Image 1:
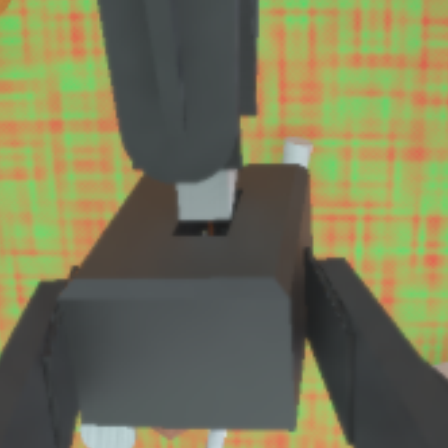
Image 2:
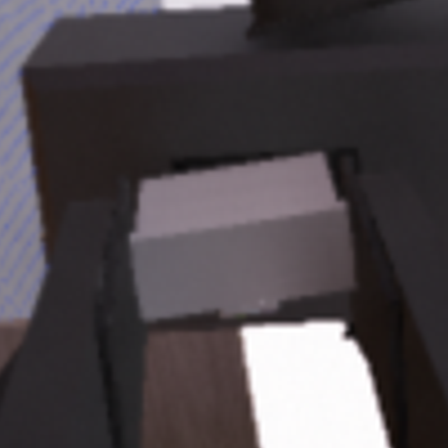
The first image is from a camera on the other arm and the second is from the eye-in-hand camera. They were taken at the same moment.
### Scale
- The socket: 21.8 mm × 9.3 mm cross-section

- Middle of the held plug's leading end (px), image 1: (210, 193)
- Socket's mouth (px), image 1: (209, 211)
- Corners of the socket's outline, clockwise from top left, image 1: (194, 190), (243, 189), (227, 235), (171, 236)
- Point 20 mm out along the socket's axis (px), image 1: (199, 101)
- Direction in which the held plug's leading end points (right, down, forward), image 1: [0.06, 0.88, 0.48]
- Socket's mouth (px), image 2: (267, 190)
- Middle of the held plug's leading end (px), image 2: (237, 200)
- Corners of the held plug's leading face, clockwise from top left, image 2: (141, 180), (322, 151), (332, 220), (154, 248)
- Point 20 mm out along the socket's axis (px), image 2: (258, 262)
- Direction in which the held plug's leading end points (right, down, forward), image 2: [-0.08, -0.27, 0.96]
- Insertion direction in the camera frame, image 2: [0.02, -0.31, 0.95]
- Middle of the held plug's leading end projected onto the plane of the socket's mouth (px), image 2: (238, 193)
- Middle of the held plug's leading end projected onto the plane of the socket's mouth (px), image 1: (211, 204)

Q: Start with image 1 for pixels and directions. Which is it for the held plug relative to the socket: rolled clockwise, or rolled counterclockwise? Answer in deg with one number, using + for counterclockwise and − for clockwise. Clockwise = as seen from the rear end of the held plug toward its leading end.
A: 4

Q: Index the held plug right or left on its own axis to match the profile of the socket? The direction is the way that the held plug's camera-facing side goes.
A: Left

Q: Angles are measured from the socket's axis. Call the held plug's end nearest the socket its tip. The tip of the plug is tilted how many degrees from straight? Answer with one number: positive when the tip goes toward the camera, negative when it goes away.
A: -6°

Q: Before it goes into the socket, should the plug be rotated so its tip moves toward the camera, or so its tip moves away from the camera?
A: It should be rotated so its tip moves toward the camera.

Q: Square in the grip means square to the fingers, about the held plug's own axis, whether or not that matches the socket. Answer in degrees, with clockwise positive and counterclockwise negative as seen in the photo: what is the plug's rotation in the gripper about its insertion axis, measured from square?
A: -4°

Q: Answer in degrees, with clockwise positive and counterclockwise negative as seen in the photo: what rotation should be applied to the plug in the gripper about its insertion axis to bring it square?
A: +4°

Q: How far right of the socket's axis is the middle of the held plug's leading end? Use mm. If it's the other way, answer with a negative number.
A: 0.5

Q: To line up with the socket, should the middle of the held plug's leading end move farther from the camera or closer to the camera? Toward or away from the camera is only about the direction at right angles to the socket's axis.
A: Closer

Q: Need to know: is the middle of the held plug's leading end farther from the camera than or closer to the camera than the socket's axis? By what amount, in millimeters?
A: Farther, 3.4 mm
